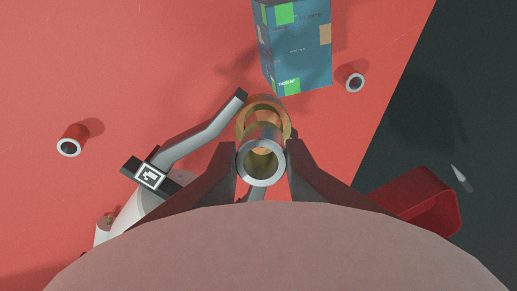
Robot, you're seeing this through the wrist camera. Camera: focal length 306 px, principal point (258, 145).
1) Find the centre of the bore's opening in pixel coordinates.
(263, 129)

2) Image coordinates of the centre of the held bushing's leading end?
(262, 141)

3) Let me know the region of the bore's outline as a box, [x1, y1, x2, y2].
[243, 109, 283, 147]

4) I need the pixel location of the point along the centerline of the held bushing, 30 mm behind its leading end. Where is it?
(260, 162)

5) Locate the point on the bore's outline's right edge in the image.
(283, 127)

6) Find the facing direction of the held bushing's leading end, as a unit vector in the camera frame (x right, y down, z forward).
[0.03, -0.31, 0.95]

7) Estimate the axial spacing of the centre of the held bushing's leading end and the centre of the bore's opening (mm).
15 mm

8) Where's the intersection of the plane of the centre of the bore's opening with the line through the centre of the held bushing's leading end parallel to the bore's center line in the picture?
(261, 132)

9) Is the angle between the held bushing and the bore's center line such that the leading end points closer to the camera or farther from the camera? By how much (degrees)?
farther, 2°

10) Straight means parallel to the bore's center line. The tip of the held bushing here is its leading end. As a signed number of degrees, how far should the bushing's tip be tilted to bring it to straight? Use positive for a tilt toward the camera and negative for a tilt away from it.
+2°

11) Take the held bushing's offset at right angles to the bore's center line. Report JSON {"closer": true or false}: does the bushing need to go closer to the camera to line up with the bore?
{"closer": true}

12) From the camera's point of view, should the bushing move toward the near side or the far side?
Toward the near side.
